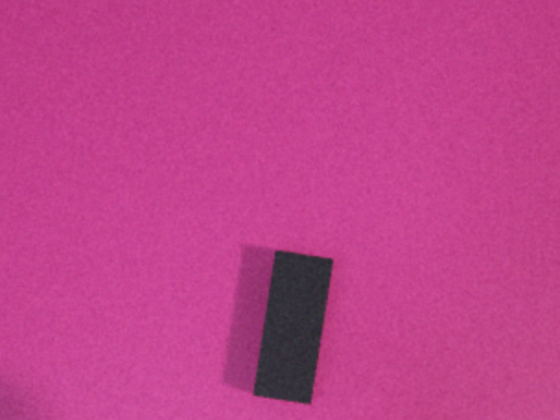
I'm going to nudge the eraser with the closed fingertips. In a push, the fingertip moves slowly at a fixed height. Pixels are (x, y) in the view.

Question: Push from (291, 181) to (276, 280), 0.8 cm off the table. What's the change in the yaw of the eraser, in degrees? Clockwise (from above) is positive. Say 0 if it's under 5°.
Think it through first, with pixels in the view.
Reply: In the view, it goes mostly down.
The center of mass is at (293, 328).
The push's line passes left of the center of mass.
Pushing down, left of the center of mass, turns it counterclockwise.
Answer: -11
